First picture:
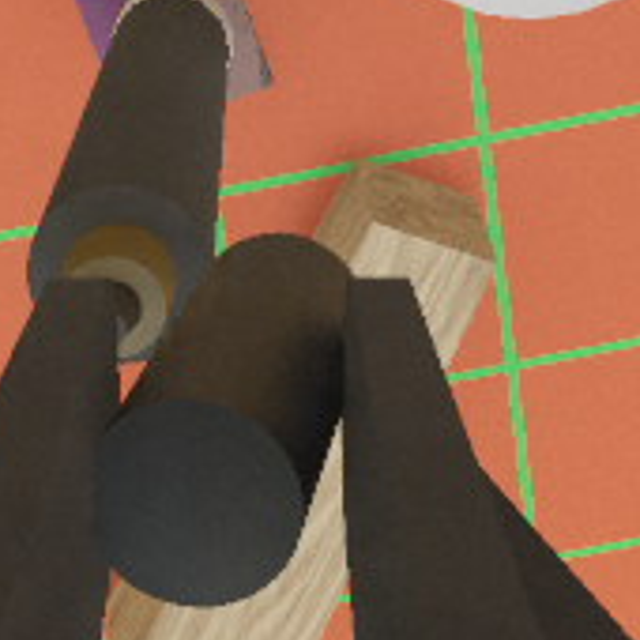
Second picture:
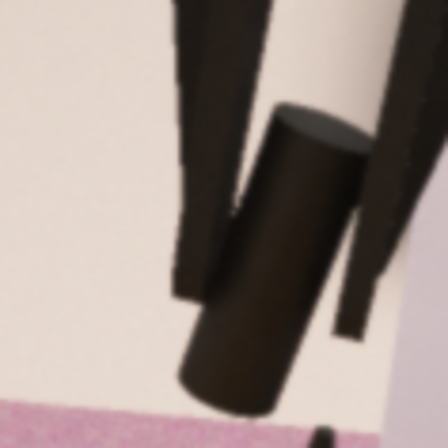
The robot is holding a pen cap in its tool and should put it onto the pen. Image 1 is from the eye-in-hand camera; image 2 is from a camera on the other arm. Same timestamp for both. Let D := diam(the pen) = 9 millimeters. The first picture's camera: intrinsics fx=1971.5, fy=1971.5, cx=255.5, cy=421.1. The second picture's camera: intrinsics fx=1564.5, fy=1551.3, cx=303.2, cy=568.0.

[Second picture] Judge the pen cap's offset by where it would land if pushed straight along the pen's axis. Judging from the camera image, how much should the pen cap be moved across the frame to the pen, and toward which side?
12.8 mm toward the right
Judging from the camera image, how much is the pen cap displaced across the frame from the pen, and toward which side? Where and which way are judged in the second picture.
12.8 mm toward the left
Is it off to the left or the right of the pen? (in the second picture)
left
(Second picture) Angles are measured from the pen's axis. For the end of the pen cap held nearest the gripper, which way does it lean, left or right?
right
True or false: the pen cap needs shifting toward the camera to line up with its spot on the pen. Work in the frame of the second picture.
False
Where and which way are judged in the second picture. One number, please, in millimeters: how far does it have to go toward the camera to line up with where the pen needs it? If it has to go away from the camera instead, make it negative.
-1.2 mm
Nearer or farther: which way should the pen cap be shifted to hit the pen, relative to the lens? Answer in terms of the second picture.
Farther
